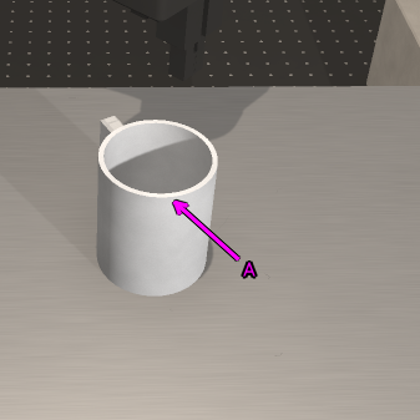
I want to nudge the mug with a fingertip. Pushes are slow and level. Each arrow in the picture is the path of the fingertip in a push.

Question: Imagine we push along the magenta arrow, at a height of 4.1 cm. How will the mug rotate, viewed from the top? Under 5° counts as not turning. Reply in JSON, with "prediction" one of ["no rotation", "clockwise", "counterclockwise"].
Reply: {"prediction": "counterclockwise"}
